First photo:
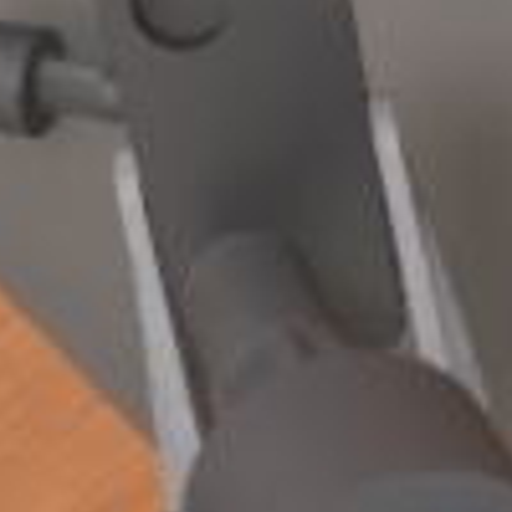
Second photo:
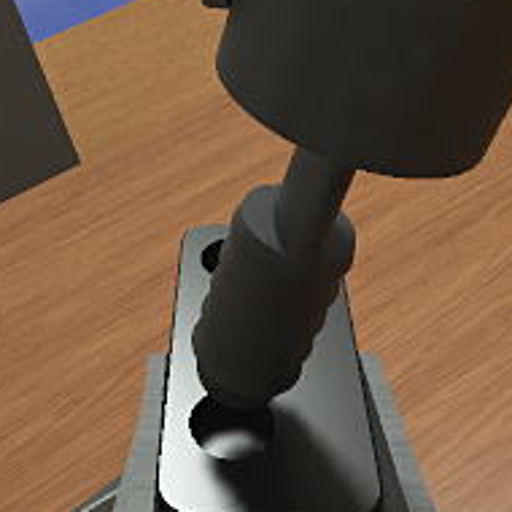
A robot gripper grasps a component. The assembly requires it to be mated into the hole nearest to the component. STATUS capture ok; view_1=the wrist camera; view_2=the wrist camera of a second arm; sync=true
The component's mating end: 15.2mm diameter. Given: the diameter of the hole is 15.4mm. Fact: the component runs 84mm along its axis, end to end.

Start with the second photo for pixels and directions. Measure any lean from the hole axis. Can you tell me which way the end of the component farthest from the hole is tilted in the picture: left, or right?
Right
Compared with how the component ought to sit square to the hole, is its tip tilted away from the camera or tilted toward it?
Away from the camera
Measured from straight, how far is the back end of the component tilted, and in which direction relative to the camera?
2.7°, toward the camera
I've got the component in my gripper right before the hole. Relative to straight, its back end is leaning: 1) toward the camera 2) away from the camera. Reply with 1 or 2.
1
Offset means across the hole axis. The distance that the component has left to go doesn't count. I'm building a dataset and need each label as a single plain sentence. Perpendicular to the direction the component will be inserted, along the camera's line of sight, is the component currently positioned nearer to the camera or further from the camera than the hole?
It is positioned further from the camera.
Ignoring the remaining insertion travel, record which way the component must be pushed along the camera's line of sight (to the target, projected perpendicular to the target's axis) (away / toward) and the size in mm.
Toward, 4.4 mm
